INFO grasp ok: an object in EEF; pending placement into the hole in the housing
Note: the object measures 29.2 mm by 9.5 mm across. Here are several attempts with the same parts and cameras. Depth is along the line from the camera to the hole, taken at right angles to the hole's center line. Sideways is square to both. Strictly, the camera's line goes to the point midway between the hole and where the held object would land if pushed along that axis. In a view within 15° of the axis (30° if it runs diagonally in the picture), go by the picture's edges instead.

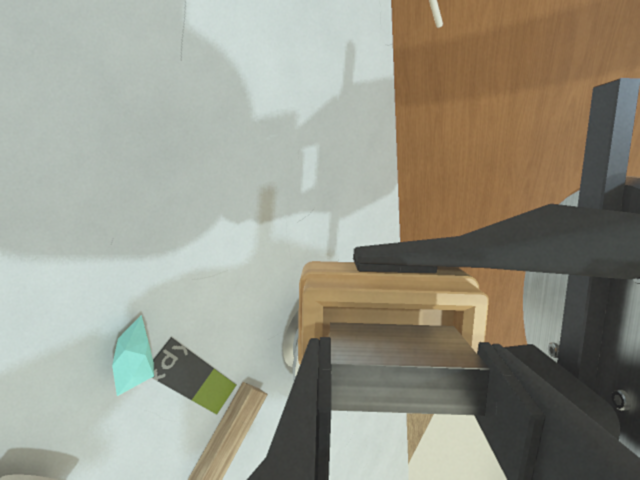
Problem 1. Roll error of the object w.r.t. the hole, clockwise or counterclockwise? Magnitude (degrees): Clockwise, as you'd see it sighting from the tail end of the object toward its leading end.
0 degrees

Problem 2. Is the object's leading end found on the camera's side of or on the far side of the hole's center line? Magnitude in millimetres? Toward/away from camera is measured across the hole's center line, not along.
Camera's side, 0.7 mm
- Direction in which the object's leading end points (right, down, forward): [0.02, -0.16, 0.99]

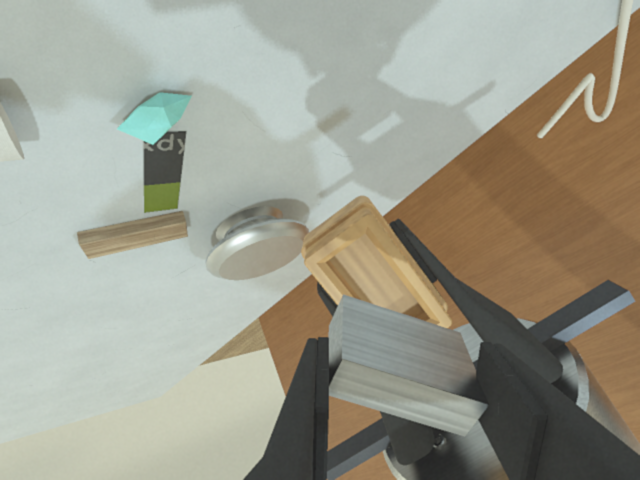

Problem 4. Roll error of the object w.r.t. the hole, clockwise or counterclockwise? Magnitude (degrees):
Counterclockwise, 33 degrees

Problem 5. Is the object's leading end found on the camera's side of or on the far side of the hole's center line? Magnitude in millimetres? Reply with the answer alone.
Camera's side, 2.4 mm
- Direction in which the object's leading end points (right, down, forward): [0.06, -0.43, 0.90]

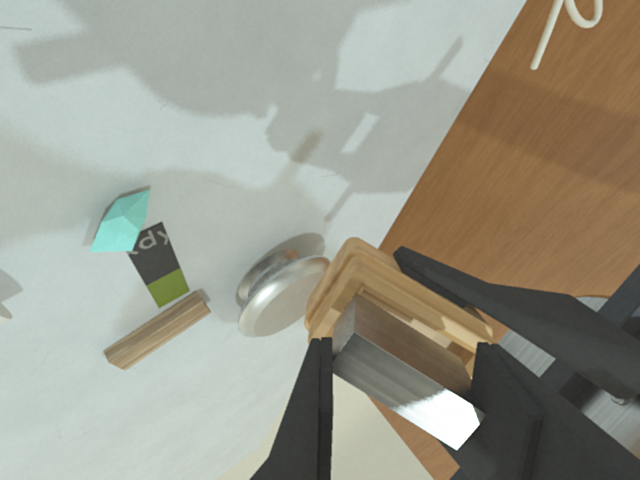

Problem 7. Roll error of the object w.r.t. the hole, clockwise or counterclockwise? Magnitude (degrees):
0 degrees

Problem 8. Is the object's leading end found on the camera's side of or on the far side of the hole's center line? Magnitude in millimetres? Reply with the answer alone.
Camera's side, 6.2 mm
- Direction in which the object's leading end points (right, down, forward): [0.11, -0.21, 0.97]

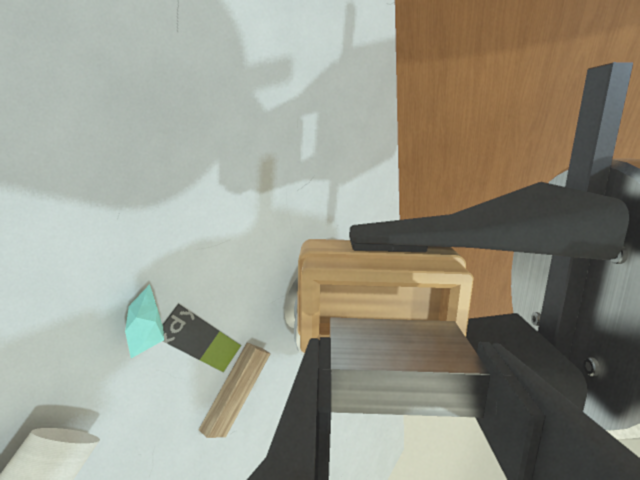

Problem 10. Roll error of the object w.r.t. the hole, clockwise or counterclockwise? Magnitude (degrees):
0 degrees

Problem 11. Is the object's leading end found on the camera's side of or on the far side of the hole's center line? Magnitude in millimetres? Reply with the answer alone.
0.0 mm
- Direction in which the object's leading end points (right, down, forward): [0.02, -0.27, 0.96]

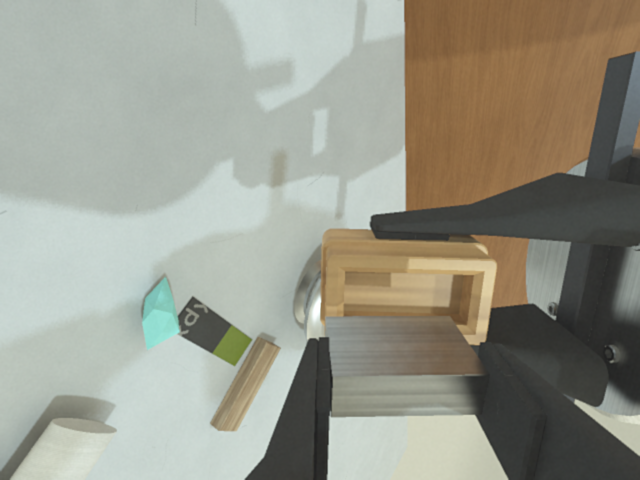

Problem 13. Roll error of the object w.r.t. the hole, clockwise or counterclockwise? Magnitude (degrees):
0 degrees
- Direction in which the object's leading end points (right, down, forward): [-0.05, -0.34, 0.94]

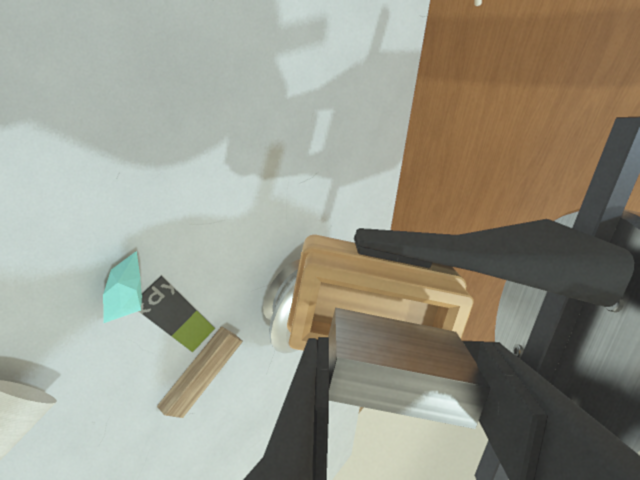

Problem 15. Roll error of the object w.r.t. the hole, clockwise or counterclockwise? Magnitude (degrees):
0 degrees

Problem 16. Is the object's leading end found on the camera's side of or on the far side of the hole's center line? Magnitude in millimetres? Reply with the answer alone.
Camera's side, 1.3 mm
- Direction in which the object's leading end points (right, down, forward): [0.02, -0.27, 0.96]
